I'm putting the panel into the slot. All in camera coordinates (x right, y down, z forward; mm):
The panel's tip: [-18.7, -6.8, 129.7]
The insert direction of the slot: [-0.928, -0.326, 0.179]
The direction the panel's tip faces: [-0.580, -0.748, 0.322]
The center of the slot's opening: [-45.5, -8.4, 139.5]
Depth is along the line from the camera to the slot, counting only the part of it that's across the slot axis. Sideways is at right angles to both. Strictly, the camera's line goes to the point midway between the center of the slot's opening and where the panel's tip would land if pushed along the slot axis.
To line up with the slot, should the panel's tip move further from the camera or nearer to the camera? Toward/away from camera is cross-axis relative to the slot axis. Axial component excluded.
Further

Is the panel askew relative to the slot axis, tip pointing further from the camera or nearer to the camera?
Further

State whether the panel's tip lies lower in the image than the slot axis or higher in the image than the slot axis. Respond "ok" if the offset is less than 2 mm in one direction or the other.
Higher

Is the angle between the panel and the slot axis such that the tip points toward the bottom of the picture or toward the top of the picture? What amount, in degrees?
Up, 31°
